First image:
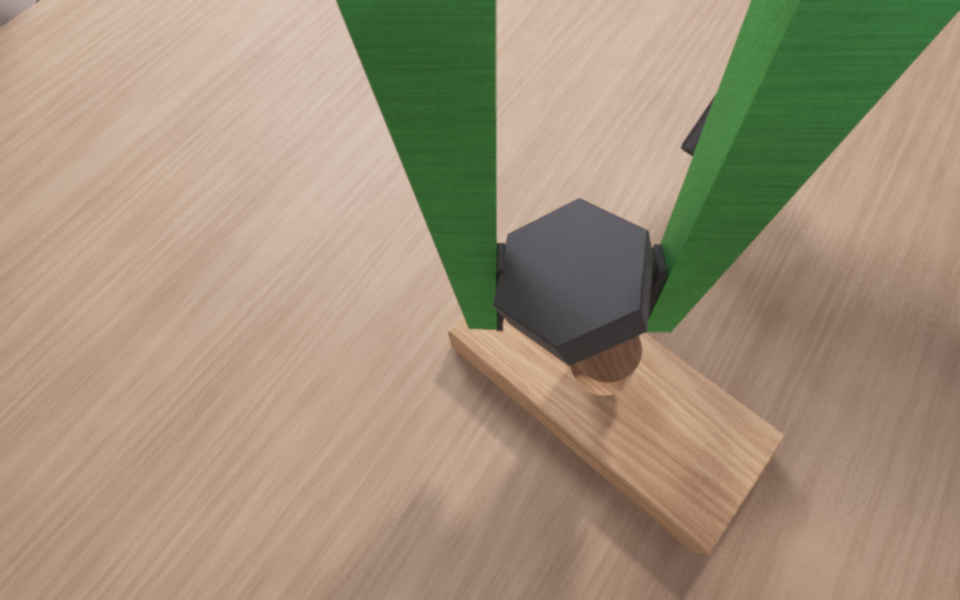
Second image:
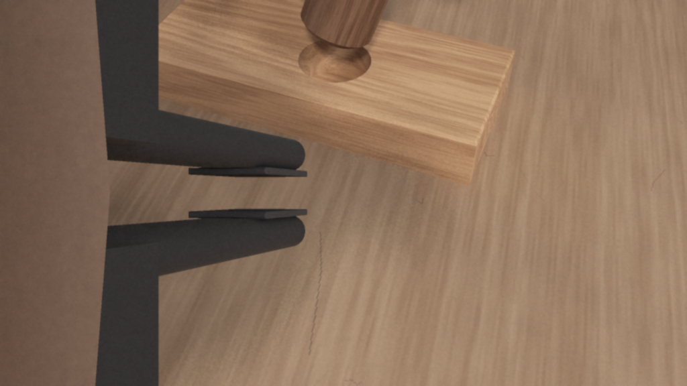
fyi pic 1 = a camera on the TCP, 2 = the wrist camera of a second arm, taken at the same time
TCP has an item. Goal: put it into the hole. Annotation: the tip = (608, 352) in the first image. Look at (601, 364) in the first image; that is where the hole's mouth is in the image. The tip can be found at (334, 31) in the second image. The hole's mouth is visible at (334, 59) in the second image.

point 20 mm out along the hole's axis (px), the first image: (613, 345)
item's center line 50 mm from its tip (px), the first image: (578, 288)
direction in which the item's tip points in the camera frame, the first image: [0.37, 0.41, 0.84]
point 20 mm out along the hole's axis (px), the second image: (334, 2)
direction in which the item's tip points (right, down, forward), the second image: [-0.33, 0.70, 0.63]
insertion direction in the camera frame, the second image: [-0.01, 0.68, 0.73]
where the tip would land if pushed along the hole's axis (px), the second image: (334, 61)
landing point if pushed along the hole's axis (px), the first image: (602, 361)
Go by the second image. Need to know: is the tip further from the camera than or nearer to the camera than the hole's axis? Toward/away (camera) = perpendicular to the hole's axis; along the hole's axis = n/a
nearer
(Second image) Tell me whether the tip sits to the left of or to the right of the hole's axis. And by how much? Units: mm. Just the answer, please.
left, 0.1 mm
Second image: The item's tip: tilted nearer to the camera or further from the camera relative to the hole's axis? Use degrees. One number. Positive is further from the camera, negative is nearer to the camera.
-5
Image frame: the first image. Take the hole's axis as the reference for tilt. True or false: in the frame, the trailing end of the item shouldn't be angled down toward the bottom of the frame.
False
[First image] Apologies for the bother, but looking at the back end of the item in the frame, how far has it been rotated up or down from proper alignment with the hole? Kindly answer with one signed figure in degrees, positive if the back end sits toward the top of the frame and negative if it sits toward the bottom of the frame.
+2°
